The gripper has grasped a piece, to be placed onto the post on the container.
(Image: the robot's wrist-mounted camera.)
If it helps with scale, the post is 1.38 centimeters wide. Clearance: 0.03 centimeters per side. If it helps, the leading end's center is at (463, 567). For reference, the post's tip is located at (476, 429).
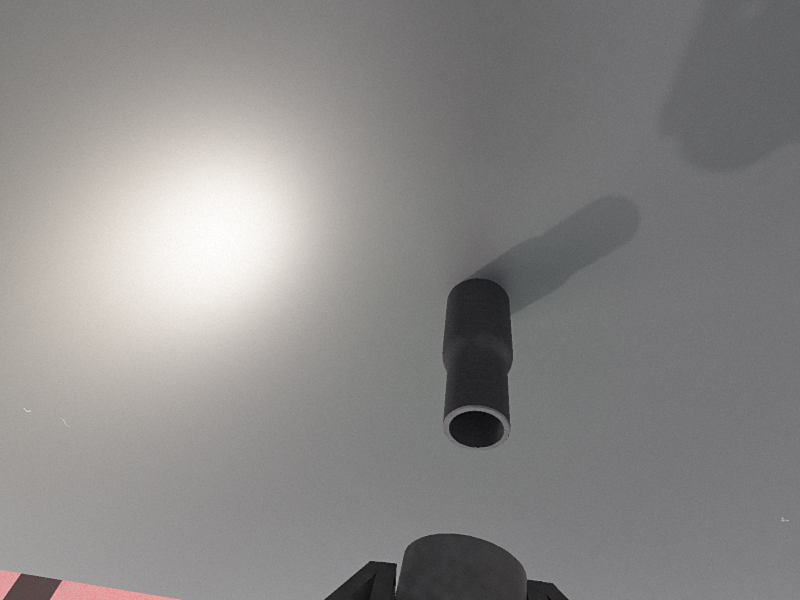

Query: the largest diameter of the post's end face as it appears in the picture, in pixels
68 px
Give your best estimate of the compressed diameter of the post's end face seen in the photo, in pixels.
45 px
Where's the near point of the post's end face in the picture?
(476, 406)
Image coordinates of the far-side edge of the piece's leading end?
(463, 596)
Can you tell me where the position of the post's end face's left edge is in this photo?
(442, 427)
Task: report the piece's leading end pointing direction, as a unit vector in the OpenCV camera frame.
[0.21, -0.59, 0.78]
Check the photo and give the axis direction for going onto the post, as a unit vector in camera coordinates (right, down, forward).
[0.13, -0.58, 0.80]
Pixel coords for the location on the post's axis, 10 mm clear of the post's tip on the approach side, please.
(475, 470)
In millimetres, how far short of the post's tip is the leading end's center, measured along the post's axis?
31 mm
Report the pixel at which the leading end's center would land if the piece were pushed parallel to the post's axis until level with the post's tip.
(468, 417)
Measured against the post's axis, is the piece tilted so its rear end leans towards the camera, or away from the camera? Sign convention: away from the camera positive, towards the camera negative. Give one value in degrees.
1
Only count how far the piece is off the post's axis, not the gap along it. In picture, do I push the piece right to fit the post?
Yes
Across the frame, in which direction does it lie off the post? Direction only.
left
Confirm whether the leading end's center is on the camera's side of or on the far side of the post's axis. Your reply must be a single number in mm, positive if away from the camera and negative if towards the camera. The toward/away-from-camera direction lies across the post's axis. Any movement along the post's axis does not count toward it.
-3
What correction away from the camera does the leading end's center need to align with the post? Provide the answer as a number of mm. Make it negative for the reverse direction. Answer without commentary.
3
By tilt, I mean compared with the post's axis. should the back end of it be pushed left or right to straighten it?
right
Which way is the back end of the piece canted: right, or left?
It's canted left.
